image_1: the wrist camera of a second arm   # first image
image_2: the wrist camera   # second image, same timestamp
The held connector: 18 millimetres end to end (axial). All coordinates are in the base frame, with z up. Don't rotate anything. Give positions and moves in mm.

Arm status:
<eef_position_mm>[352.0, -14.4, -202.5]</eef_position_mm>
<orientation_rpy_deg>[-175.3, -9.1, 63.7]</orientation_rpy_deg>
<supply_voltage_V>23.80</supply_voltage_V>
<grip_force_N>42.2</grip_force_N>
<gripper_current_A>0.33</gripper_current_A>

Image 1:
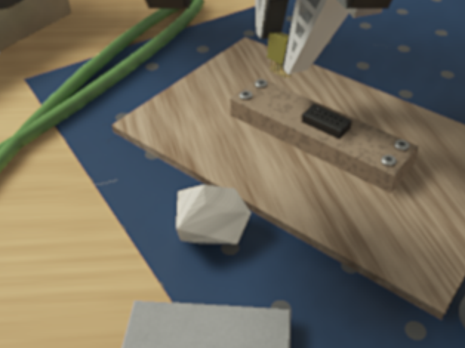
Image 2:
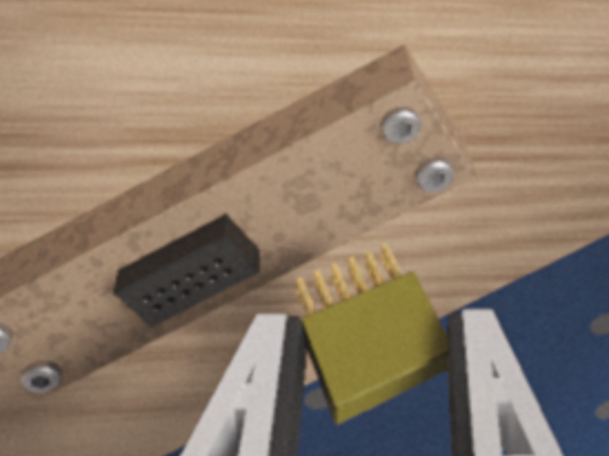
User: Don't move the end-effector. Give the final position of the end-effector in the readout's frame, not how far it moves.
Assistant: [352.0, -14.4, -202.5]
